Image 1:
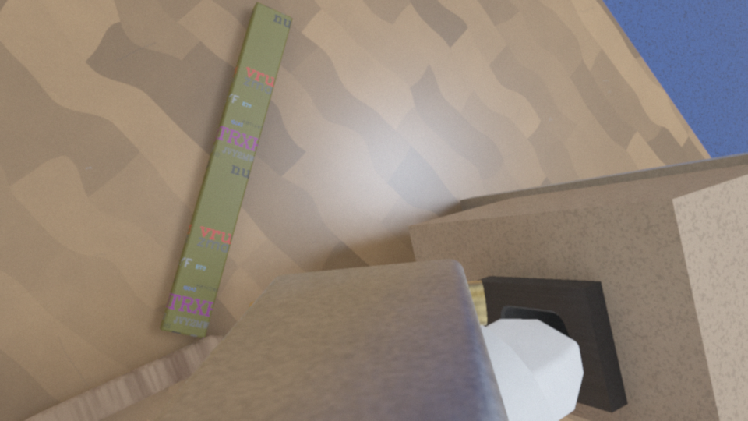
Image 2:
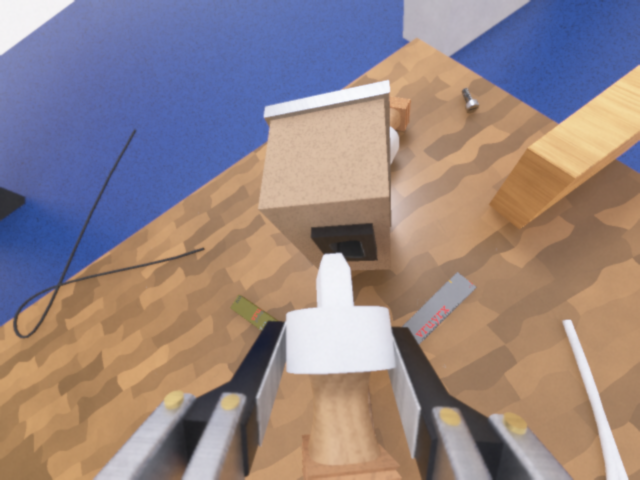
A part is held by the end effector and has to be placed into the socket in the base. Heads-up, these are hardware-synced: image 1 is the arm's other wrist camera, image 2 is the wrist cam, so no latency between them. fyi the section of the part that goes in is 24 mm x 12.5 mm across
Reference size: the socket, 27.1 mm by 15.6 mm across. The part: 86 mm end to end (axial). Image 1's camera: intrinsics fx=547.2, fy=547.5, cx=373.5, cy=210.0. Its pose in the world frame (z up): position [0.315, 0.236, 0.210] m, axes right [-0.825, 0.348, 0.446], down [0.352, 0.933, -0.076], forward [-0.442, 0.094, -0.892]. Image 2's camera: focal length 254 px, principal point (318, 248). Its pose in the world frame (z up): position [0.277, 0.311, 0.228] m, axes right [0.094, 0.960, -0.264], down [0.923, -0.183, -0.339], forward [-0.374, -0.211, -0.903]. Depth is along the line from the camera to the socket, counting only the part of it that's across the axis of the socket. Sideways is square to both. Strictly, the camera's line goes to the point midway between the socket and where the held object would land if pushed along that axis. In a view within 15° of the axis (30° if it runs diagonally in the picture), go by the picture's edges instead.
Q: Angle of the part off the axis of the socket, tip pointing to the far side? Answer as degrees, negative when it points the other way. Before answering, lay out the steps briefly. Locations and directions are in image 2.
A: If it were straight, the part would be seen about 72° from end-on
It's seen about 71° from end-on
Its back end leans 72 - 71 = 1° to the near side, so its tip points to the far side
Answer: 1
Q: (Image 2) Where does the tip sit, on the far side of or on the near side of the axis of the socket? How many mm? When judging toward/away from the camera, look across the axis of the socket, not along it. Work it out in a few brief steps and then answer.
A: Image 2: tip at (330, 259), socket at (347, 250)
Image 1: tip at (555, 344), socket at (534, 338)
Let g be the gap along the axis, d the offset away from image 2's camera, and s the offset to the right in image 2
s ≈ -8.6 mm
In image 2 it looks 4.2 mm out along the axis: 0.94 g + 0.33 d + 0.01 s = 4.2
In image 1 it looks 2.9 mm across the axis (down is positive): -0.56 d + 0.83 s = 2.9
Solving: g = 10.9 mm, d = -17.9 mm
Answer: 17.9 mm to the near side
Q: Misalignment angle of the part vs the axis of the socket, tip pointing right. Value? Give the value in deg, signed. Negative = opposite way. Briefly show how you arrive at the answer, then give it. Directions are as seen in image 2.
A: Tip at (330, 259)
50 mm back along its center line: (338, 377)
If it were straight, that would be at (326, 377)
The difference has a component of 11.4 px right
At about 2.49 px/mm, that's 11.4 / 2.49 = 4.6 mm
Its back end leans asin(4.6 / 50) = 5° that way, so its tip points left
Answer: -5
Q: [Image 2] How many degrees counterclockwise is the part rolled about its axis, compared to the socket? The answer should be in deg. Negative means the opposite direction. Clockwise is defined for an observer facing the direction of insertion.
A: -22
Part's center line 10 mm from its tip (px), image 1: (523, 363)
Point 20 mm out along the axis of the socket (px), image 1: (475, 364)
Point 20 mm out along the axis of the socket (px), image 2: (347, 286)
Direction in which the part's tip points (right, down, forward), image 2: [-0.04, -0.93, 0.36]
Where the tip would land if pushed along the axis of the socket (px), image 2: (331, 237)
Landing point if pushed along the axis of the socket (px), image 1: (588, 329)
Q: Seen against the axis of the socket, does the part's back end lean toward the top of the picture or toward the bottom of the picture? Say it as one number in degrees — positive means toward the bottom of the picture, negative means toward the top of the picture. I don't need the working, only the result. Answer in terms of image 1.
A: 5
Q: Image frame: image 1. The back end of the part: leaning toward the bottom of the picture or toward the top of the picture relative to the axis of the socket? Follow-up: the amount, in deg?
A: 5° down
